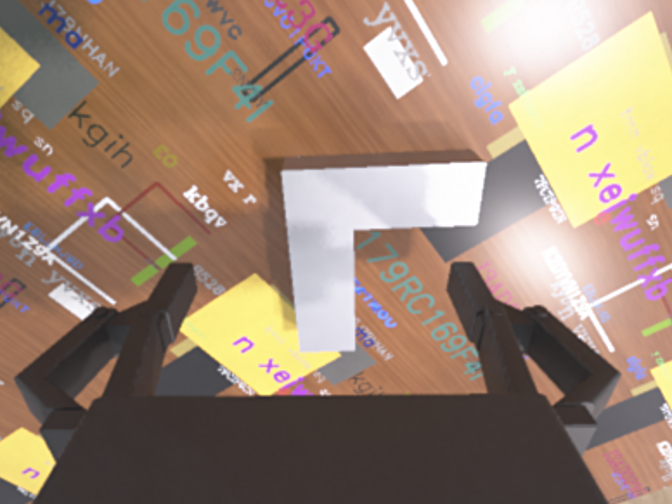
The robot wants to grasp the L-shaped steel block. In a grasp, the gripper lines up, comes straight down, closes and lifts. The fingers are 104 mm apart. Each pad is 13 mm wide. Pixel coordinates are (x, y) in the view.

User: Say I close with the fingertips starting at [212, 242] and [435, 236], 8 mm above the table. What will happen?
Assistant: It's held firmly, and lifts cleanly.
